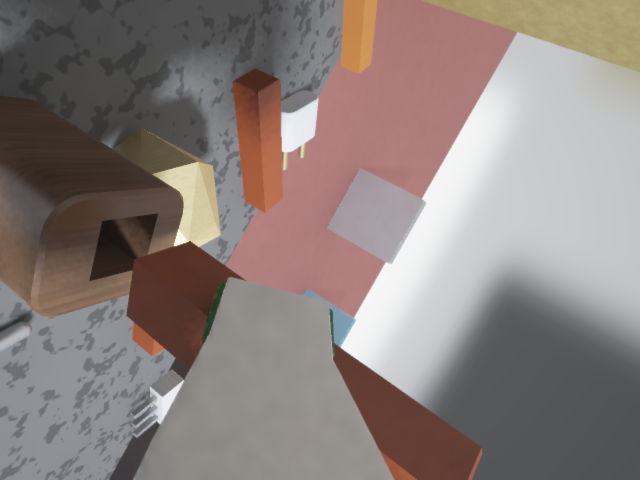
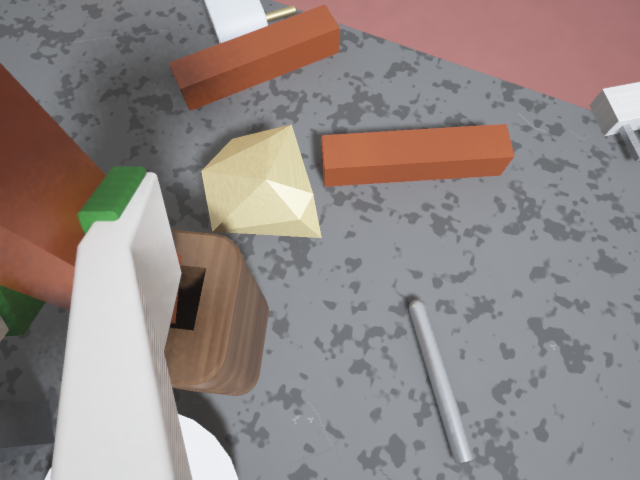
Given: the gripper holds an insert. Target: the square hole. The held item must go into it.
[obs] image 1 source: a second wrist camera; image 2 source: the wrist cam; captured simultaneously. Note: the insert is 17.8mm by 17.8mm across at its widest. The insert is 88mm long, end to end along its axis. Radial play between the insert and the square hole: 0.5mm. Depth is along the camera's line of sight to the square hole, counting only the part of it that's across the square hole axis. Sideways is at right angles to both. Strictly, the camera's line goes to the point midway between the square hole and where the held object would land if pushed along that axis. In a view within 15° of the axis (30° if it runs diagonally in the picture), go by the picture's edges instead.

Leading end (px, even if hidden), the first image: (157, 275)
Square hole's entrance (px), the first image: (125, 246)
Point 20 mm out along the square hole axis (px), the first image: (173, 281)
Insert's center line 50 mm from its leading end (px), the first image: (303, 389)
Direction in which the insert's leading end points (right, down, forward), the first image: [-0.79, -0.49, 0.37]
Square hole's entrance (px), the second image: (168, 295)
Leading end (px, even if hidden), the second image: (144, 289)
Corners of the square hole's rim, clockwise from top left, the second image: (145, 261), (206, 267), (193, 330), (129, 323)
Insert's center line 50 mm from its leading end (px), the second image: (32, 216)
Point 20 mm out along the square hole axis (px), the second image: (143, 276)
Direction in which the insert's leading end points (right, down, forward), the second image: [0.00, 0.33, 0.94]
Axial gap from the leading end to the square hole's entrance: 16.4 mm
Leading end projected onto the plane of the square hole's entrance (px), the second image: (165, 303)
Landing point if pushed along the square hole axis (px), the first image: (117, 246)

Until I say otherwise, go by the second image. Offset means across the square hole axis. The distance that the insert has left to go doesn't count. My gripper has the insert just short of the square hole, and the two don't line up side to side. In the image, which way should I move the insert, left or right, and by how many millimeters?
Right, 0.7 mm

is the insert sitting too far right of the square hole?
no

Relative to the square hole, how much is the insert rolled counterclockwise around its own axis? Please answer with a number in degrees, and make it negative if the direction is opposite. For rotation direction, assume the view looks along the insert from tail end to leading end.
7

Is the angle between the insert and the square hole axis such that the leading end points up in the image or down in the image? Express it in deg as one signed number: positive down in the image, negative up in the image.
-1

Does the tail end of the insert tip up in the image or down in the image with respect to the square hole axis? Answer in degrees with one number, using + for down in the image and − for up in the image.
1

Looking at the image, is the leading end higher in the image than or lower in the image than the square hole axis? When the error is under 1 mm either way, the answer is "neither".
Lower

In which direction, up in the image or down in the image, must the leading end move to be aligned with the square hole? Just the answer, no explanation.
Up
